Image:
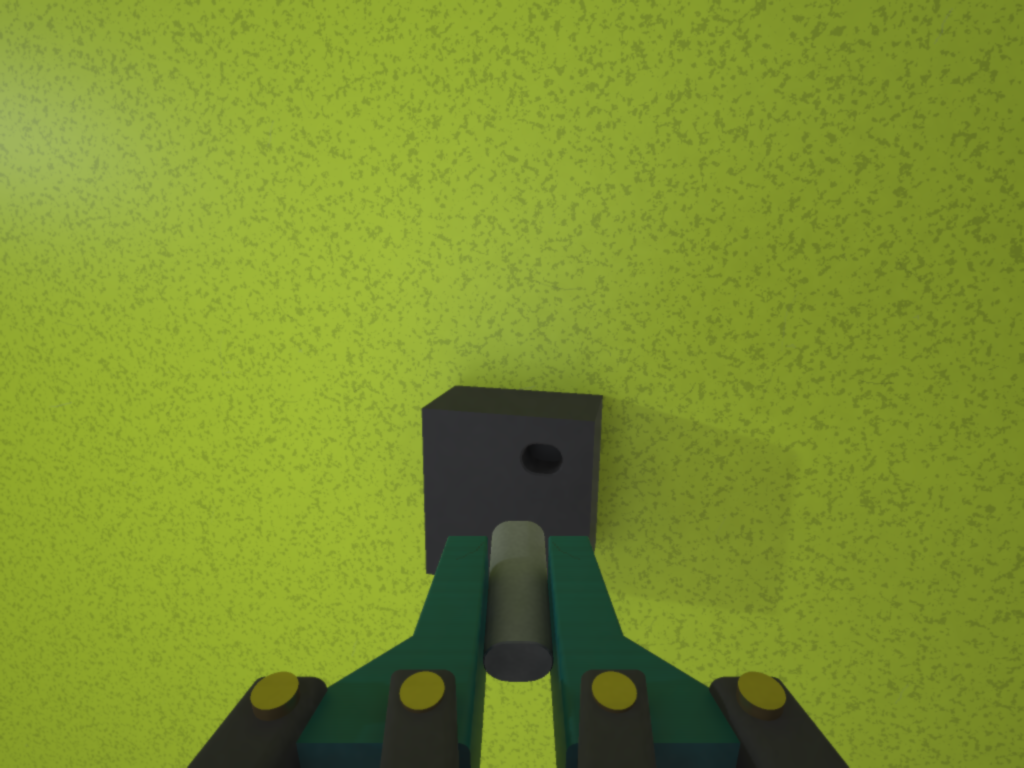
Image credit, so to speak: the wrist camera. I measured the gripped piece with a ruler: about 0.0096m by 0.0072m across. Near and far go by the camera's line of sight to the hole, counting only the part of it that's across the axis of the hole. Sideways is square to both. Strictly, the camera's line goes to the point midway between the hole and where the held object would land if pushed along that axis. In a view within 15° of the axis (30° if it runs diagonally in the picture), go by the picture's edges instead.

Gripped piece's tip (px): x=518, y=536
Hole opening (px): x=541, y=459
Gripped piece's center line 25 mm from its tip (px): x=518, y=643
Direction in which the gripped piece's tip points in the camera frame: [0.00, -0.33, 0.94]
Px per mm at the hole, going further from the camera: 3.9
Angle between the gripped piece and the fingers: 0°
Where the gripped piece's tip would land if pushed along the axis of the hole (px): x=547, y=471
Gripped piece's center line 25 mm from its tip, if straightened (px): x=479, y=622
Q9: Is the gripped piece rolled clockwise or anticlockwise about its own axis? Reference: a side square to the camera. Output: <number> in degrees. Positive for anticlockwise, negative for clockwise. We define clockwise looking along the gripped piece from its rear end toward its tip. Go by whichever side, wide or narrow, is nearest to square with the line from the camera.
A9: 0
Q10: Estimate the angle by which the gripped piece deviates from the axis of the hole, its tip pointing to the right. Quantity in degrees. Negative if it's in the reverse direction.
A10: -14
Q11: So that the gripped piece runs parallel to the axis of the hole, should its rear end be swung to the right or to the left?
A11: Left
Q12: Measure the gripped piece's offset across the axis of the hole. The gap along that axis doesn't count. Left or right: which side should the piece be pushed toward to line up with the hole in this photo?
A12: left
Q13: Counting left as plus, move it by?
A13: 3 mm
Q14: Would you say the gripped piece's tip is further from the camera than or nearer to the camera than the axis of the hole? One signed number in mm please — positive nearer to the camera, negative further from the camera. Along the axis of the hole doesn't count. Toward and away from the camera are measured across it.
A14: -2
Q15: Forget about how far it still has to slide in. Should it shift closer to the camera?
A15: Yes
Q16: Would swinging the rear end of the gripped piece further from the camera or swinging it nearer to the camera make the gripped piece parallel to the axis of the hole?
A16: Nearer
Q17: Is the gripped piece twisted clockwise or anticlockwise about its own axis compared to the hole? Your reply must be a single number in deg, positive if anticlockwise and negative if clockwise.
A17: 0
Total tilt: 14°
